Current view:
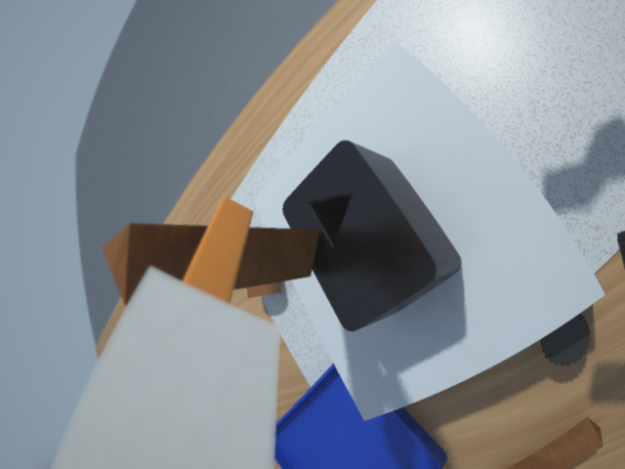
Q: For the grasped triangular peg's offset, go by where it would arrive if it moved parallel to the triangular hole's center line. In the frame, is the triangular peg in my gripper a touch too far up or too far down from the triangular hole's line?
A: down

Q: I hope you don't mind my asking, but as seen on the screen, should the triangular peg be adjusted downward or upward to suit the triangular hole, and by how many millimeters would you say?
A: Upward, 15 mm

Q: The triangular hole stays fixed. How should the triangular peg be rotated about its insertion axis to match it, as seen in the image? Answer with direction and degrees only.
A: clockwise 12 degrees

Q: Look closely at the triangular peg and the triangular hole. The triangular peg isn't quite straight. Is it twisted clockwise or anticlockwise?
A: anticlockwise

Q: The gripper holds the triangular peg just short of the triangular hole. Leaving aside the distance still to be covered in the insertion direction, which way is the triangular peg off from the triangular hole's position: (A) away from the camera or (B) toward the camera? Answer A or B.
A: A

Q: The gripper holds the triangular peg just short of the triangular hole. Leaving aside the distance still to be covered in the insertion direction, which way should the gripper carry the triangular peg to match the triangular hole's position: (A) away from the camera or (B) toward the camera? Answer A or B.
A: B

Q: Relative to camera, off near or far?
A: Far

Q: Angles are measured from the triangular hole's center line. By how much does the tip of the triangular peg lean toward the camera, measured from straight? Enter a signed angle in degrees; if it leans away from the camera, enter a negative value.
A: -7°

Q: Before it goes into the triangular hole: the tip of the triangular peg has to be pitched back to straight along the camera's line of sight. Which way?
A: Toward the lens

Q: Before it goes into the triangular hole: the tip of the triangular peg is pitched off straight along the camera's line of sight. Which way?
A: Away from the lens
